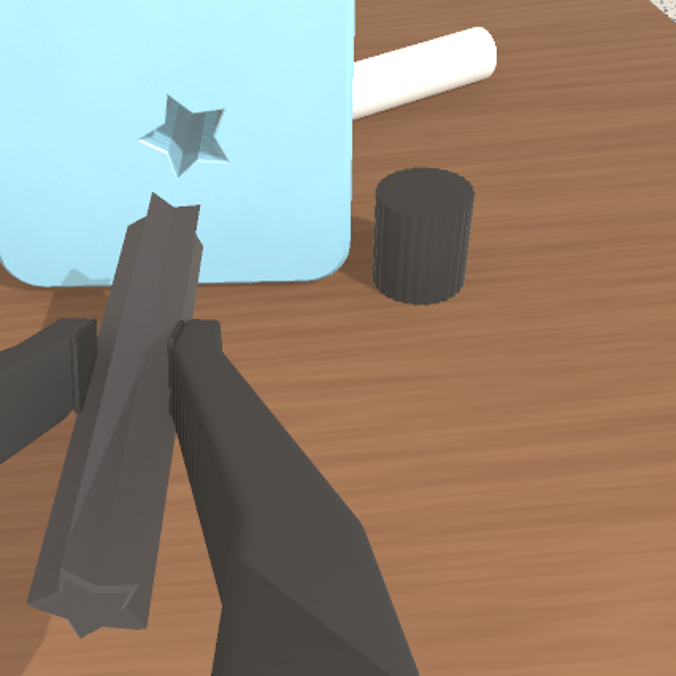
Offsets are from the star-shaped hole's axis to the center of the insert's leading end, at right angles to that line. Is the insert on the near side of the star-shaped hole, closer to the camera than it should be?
No
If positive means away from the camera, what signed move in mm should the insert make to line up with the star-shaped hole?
-6.4 mm
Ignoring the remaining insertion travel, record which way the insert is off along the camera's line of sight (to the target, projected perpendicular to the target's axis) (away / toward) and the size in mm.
Away, 6.4 mm
